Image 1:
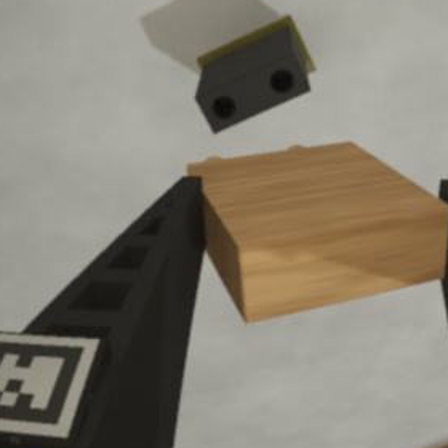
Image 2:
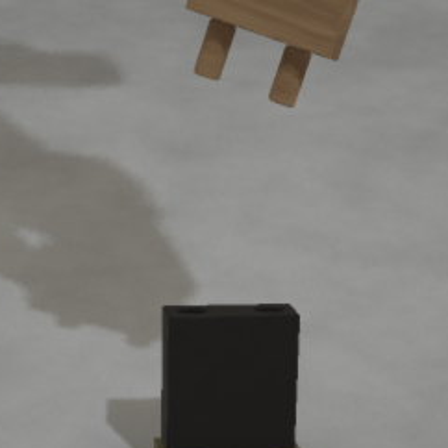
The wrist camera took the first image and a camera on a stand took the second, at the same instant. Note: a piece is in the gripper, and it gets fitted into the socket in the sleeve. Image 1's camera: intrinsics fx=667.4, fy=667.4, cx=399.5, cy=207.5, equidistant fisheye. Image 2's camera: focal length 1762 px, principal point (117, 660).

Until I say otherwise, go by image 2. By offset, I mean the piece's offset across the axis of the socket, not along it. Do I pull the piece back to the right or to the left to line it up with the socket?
left
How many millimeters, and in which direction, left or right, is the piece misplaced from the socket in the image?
1.9 mm, right
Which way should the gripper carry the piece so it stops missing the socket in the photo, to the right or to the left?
It should carry it to the left.
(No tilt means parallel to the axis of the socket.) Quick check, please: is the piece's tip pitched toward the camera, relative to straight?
Yes
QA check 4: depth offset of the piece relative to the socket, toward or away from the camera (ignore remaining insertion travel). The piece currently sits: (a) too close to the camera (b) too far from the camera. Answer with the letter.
b
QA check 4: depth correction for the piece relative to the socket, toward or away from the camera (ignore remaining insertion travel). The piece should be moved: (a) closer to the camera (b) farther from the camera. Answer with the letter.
a
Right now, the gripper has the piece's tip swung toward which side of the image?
Left
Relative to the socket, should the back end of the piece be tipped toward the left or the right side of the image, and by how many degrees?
Toward the left side, 17.9 degrees
